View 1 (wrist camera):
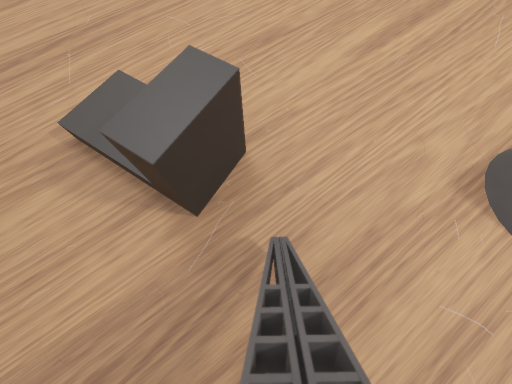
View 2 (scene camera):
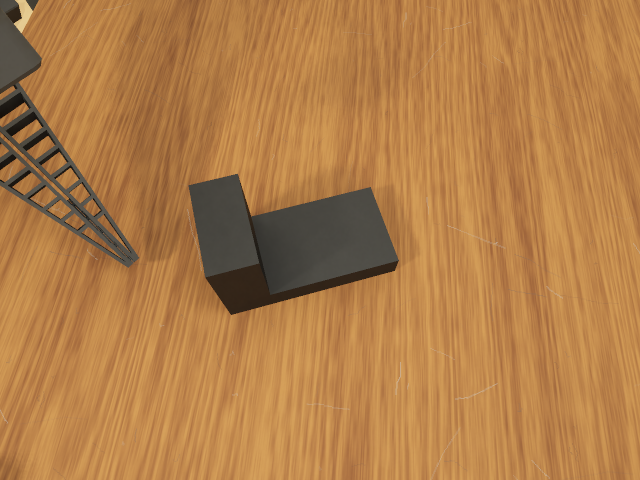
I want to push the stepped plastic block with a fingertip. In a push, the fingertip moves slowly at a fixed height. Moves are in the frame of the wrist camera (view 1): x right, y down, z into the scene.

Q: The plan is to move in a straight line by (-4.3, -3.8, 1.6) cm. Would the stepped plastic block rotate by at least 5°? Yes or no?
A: No
